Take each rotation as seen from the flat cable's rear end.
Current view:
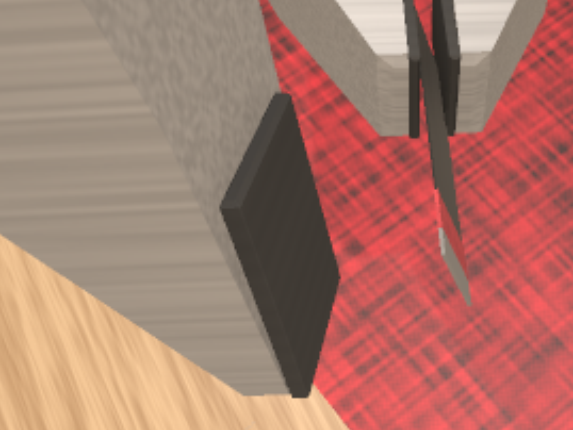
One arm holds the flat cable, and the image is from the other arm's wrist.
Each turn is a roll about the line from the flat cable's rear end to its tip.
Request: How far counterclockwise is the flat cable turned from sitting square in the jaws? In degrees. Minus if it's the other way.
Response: -16
